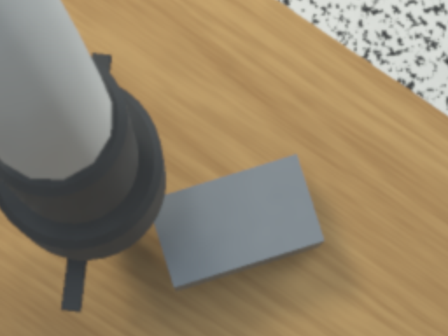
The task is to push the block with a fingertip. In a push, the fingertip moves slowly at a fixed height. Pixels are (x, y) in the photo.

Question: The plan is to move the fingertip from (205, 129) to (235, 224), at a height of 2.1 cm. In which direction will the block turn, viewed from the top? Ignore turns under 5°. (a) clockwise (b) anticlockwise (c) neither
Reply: c

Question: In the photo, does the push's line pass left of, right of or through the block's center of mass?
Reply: Through it

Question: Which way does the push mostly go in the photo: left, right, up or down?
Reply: down
